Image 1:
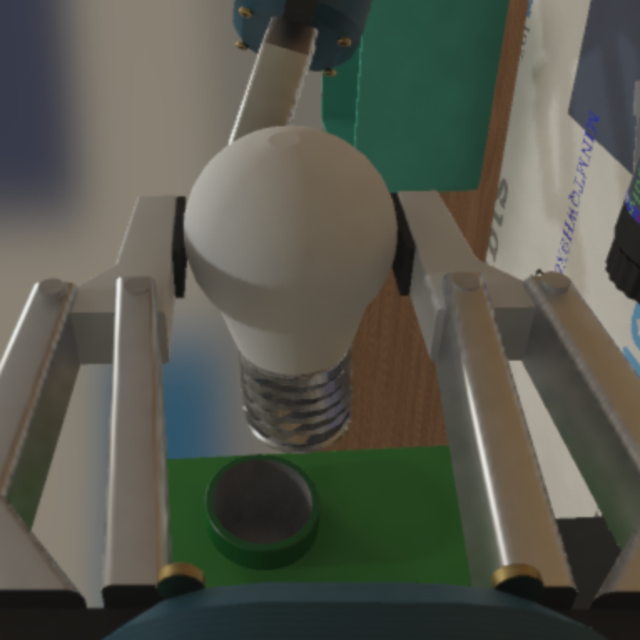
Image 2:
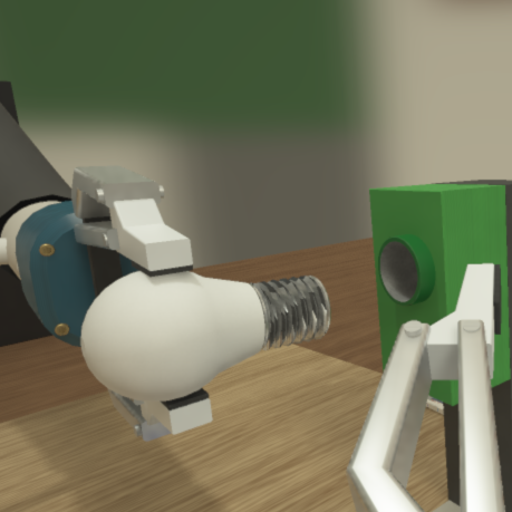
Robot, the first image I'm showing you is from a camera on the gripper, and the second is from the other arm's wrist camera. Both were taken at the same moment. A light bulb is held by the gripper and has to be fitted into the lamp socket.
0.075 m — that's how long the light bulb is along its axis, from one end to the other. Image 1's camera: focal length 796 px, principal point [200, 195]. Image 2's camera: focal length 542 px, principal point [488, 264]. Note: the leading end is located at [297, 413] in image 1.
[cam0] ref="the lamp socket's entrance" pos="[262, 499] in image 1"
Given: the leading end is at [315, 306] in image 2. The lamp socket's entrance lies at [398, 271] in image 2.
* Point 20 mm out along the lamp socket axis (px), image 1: [262, 449]
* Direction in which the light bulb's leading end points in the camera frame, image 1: [0.10, 0.84, 0.53]
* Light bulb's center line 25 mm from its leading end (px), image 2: [251, 317]
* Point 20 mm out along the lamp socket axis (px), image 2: [358, 280]
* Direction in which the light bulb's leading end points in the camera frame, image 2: [0.69, -0.11, 0.71]
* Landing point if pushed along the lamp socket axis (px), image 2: [393, 288]
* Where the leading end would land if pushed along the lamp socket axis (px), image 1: [294, 512]
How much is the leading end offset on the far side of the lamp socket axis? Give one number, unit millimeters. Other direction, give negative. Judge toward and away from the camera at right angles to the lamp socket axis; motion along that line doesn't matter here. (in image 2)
7
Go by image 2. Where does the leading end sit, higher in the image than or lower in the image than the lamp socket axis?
Lower
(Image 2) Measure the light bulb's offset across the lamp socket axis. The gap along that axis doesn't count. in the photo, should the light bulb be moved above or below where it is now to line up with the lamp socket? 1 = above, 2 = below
1
